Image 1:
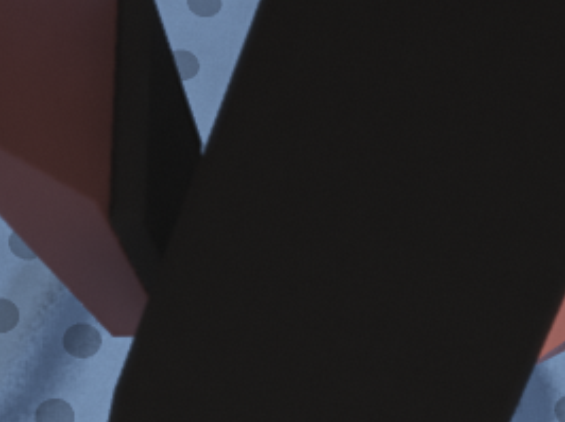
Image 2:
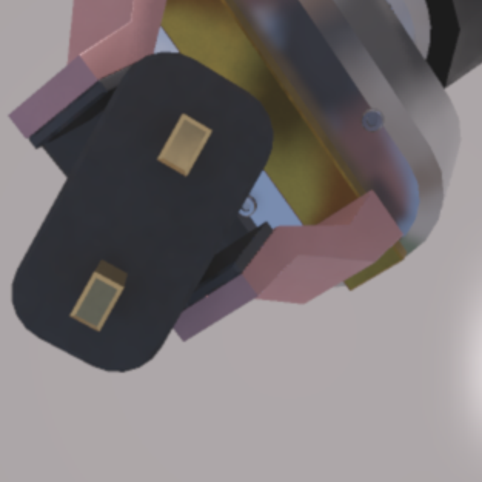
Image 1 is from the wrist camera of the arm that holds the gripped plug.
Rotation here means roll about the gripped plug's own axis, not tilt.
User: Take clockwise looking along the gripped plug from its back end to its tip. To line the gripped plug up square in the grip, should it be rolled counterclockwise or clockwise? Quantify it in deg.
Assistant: 24 degrees counterclockwise
